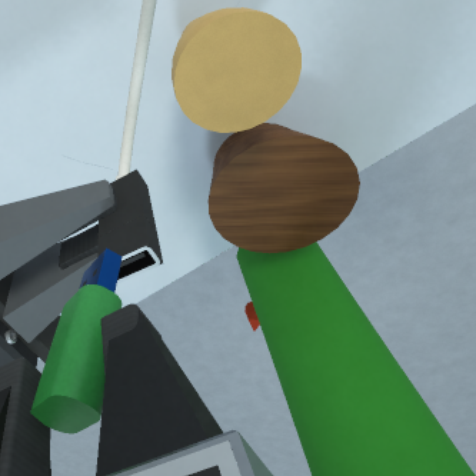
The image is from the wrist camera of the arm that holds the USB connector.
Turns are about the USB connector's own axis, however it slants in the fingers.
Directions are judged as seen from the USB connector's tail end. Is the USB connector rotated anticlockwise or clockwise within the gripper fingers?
Anticlockwise
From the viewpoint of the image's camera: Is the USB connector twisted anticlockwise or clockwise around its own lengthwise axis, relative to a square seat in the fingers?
Anticlockwise
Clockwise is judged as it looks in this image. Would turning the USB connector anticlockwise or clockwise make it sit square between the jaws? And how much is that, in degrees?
Clockwise, 28°
